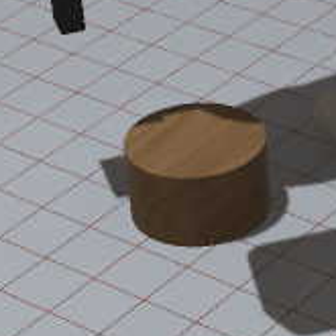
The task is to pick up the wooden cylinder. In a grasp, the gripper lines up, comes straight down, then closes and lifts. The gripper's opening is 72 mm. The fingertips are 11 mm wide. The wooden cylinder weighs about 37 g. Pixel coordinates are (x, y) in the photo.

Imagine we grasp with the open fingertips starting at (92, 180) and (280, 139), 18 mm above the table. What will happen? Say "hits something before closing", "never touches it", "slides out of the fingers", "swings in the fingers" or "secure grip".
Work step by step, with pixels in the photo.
Way in: clear.
The fingers overlap it by 12 mm from their tips.
Width at the pads: 51 mm
Once gripped, the pads press on it head-on.
Weight: about 37 g
Center of mass: (197, 173), 6 mm horizontally from the middle of where it's gripped
The pads can hold that.
Answer: secure grip
